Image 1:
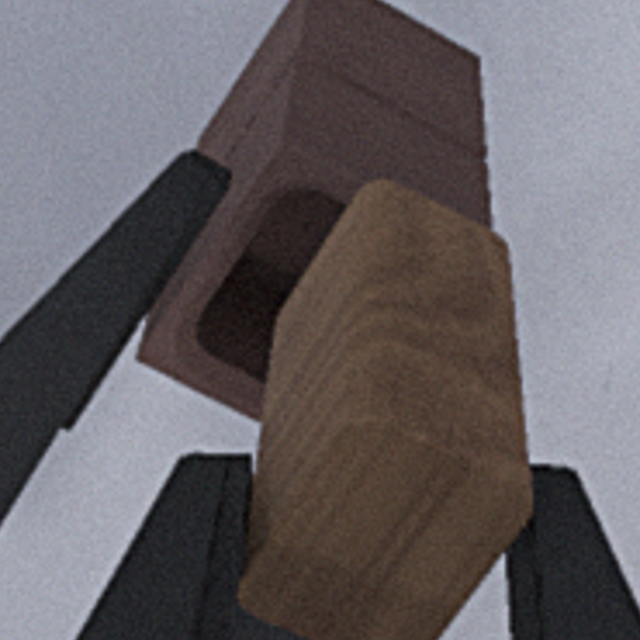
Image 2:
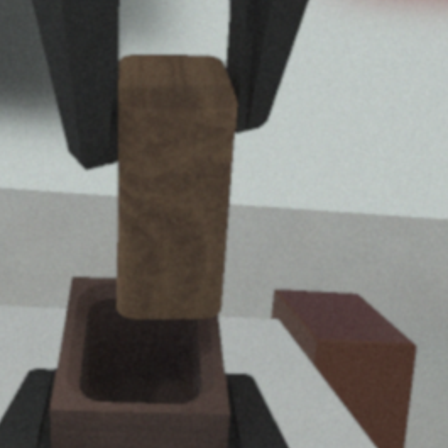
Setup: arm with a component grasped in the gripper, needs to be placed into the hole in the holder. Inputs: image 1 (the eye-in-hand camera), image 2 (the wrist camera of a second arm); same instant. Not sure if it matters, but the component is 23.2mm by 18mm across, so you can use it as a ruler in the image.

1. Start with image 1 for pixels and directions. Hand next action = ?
Roll the component 2.3 degrees clockwise, as seen from its tail end. Move the component 8.4 mm left and 7.0 mm to the far side. Then guide it straight in.

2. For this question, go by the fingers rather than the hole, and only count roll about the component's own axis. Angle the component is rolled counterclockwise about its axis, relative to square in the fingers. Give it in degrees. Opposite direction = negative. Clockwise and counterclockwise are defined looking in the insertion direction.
-27.4

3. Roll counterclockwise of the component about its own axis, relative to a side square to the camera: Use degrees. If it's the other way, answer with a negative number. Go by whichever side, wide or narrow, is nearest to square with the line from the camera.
-27.8
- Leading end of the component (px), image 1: (392, 289)
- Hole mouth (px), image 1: (312, 311)
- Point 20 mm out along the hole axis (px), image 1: (298, 429)
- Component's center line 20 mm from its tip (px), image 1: (387, 409)
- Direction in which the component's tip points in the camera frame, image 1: [-0.01, -0.36, 0.93]
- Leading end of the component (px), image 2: (166, 276)
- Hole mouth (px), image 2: (141, 337)
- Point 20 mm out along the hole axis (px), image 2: (144, 238)
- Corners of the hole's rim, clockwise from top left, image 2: (89, 289), (196, 291), (204, 395), (76, 391)
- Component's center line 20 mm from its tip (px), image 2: (170, 179)
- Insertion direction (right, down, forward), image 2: [-0.02, 0.92, 0.39]
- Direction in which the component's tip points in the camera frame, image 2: [-0.02, 0.92, 0.39]
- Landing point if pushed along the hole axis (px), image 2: (165, 299)
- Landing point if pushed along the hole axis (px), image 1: (393, 262)

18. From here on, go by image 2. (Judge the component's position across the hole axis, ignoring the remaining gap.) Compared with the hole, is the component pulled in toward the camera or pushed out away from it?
Pushed out

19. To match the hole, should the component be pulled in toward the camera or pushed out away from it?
Pulled in
